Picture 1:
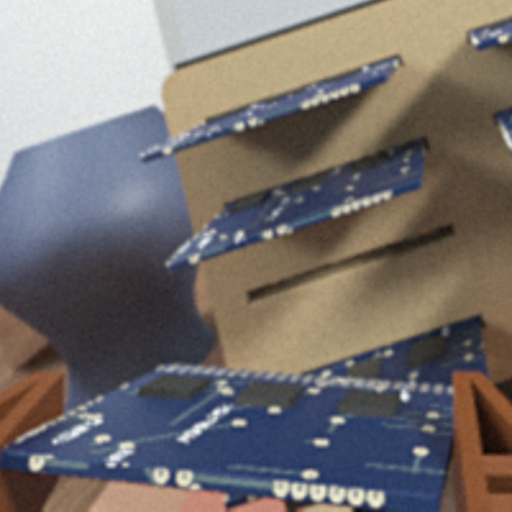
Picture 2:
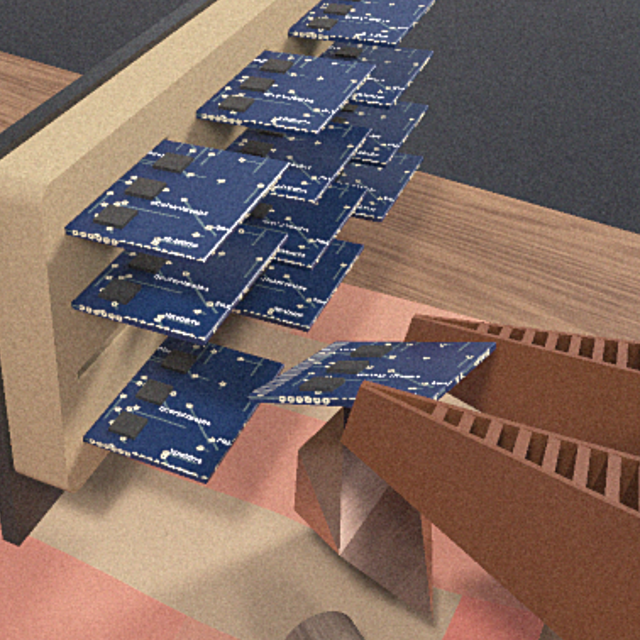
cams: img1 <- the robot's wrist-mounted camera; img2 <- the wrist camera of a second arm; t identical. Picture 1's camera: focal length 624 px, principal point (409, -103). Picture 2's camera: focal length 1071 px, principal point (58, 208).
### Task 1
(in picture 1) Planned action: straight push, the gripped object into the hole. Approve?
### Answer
No. Swing the gripped object's tail end 10° right and 13° away from the camera, pivoting on its leading end. Roll it 18° counterclockwise, as seen from its tail end. Then slide it straight in.
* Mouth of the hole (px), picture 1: (351, 264)
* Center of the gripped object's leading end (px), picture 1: (310, 381)
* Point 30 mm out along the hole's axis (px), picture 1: (326, 335)
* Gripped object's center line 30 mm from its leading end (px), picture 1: (235, 452)
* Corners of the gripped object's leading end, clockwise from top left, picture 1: (170, 363), (460, 386), (460, 399), (168, 376)
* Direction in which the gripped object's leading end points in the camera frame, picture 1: [0.14, 0.42, 0.89]
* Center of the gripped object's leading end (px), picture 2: (295, 369)
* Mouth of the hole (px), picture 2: (128, 322)
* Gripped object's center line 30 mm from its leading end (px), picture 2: (426, 372)
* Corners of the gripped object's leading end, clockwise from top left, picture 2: (248, 394), (334, 341), (335, 347), (249, 401)
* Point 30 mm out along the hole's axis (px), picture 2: (240, 353)
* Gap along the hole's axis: 43 mm
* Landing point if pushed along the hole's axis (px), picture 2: (128, 322)
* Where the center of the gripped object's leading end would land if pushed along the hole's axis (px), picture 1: (351, 264)
